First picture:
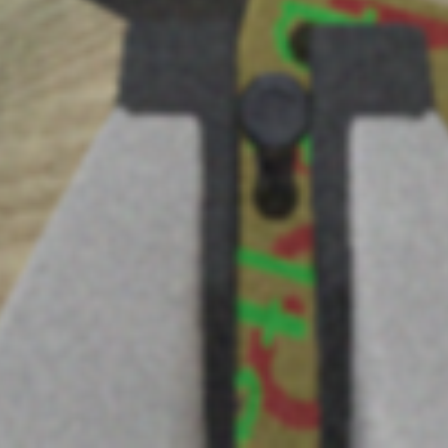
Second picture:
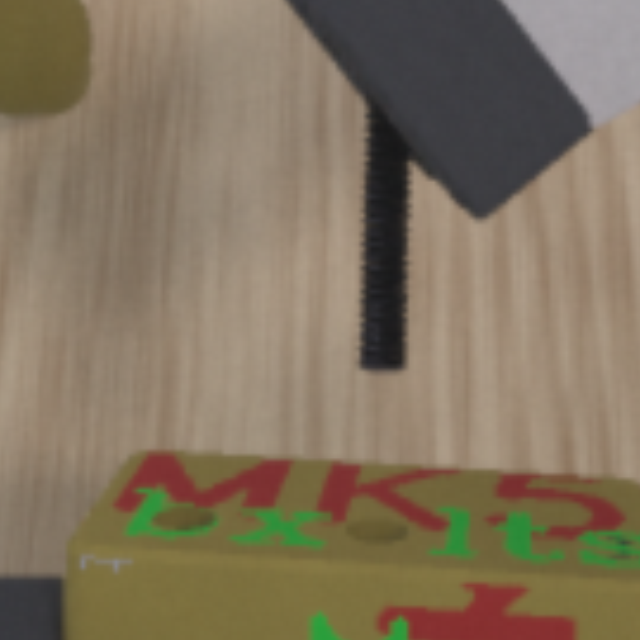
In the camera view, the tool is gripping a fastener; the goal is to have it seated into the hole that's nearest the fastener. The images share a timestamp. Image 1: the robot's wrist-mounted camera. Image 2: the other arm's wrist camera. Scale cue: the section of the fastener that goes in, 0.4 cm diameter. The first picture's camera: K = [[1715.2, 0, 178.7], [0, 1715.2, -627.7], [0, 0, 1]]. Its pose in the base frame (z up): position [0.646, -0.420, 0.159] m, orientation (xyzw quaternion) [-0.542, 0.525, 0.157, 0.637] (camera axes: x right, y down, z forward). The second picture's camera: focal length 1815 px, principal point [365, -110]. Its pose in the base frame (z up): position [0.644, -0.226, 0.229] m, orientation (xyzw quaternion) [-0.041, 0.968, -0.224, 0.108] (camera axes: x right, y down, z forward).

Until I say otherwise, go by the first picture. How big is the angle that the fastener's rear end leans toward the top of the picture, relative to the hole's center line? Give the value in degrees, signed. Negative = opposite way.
0.0
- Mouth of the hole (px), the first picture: [275, 195]
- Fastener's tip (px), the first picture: [275, 173]
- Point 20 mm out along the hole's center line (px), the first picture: [275, 160]
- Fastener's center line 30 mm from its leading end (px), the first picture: [275, 109]
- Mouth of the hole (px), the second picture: [377, 530]
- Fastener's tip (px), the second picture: [382, 366]
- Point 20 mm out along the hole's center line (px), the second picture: [384, 276]
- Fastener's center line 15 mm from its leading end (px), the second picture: [387, 175]
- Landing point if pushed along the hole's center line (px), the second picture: [377, 530]
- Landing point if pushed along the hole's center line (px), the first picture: [275, 195]
